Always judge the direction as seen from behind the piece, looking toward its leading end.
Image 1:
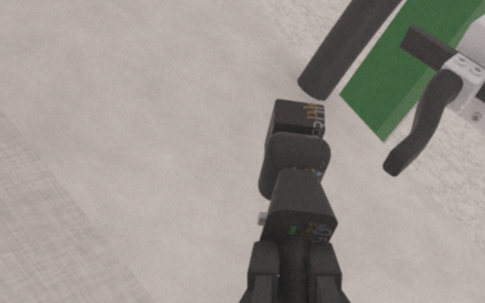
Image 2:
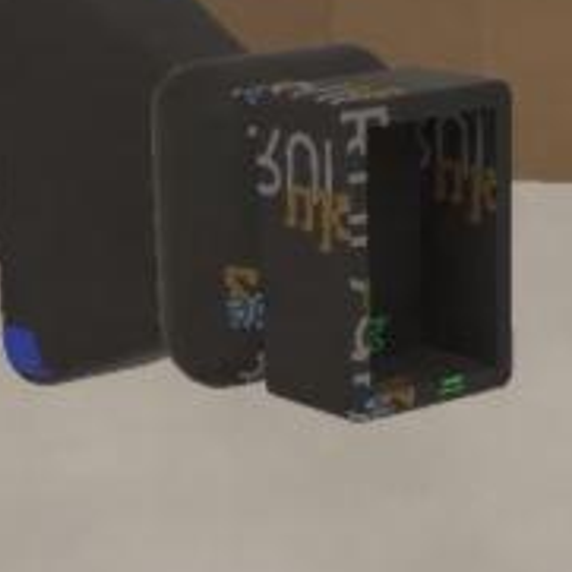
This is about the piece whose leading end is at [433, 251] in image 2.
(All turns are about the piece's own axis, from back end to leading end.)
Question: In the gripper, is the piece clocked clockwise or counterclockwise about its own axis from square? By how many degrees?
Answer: Clockwise, 10 degrees
